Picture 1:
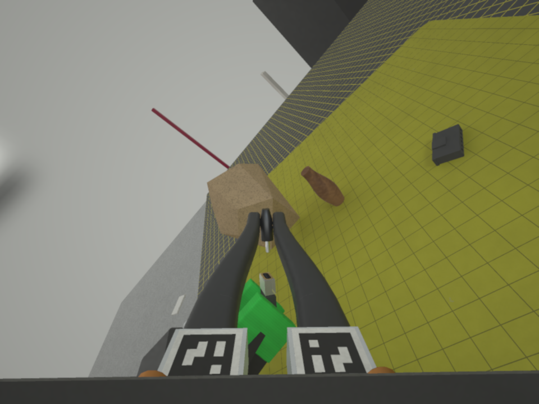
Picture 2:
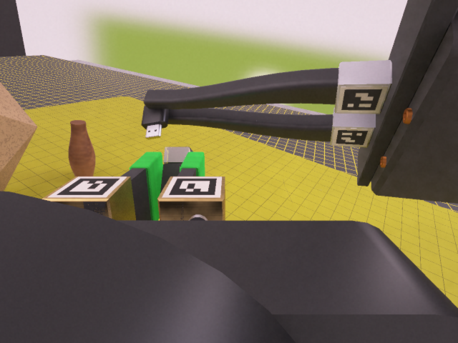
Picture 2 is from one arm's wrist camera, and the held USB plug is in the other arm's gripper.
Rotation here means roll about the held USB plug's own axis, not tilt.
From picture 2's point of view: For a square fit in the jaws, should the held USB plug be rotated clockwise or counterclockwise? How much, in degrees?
0°
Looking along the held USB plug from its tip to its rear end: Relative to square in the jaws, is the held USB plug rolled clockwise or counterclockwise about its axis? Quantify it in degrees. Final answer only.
0°
